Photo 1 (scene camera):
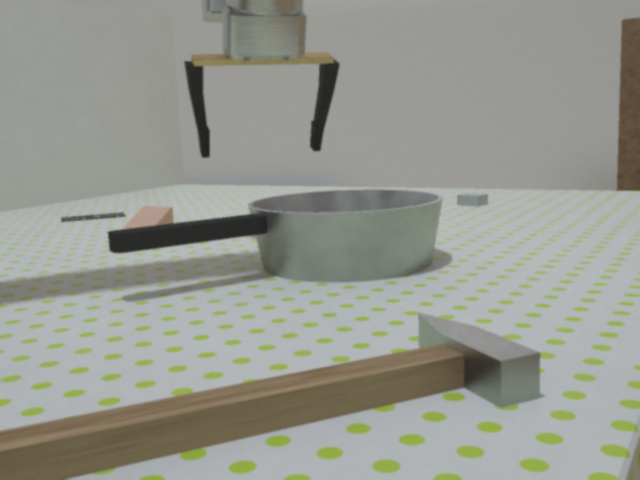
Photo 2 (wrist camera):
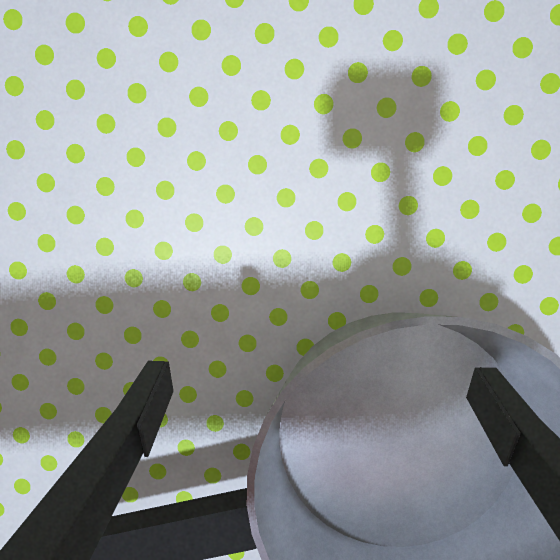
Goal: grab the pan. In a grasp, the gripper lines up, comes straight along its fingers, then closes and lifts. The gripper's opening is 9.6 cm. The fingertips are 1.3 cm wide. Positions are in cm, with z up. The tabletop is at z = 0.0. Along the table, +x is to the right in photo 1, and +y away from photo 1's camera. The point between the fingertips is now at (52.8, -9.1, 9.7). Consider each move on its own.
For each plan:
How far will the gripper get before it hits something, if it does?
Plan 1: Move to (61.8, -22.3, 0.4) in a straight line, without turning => About 8.3 cm
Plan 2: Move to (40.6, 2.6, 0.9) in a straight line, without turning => All the way
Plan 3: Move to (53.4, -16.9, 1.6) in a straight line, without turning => About 10.6 cm
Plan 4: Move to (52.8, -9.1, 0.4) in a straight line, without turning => About 5.8 cm
